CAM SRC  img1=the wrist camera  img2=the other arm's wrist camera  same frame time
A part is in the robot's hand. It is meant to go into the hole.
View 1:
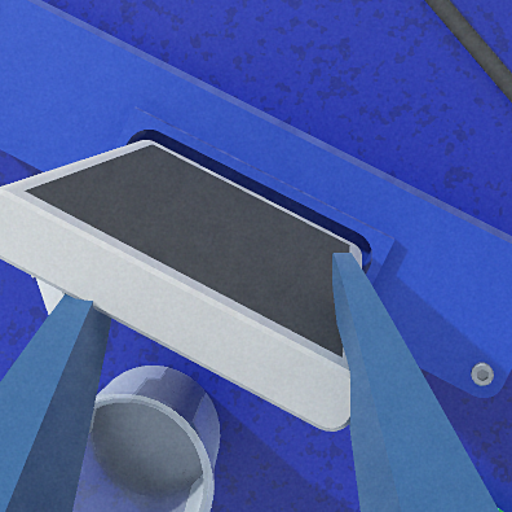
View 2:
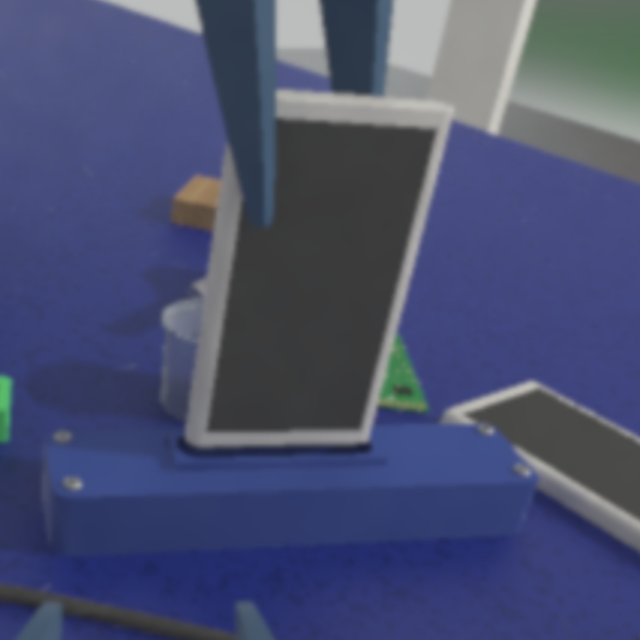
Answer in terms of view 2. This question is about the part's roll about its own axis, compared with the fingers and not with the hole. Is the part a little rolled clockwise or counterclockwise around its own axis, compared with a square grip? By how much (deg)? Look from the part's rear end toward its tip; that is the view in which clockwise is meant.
26° clockwise

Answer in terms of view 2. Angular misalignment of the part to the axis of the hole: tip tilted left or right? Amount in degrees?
0°

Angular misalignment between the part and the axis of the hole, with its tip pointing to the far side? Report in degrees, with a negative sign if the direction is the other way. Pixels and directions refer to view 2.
0

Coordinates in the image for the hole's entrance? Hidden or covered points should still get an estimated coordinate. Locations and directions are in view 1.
[245, 207]

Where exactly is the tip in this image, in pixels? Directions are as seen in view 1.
[244, 208]

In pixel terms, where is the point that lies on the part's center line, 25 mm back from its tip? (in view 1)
[230, 224]

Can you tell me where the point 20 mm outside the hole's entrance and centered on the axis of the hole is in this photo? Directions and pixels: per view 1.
[235, 219]

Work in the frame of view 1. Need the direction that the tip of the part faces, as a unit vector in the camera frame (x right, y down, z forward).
[0.10, 0.02, 0.99]

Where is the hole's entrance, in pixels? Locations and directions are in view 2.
[276, 444]

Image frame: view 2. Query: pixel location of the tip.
[277, 438]

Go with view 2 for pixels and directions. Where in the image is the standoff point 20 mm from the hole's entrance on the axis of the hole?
[287, 388]

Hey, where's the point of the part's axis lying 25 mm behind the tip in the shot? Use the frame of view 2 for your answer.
[292, 367]

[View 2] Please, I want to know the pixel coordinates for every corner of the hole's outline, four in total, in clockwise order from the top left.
[173, 434], [362, 431], [378, 453], [182, 458]

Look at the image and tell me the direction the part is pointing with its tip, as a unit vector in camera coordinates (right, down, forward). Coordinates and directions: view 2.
[-0.11, 0.85, 0.51]

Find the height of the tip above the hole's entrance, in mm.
2.4

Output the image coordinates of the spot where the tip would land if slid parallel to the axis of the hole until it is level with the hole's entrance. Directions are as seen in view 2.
[276, 444]

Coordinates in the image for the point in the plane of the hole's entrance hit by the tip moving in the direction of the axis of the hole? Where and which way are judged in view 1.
[245, 207]
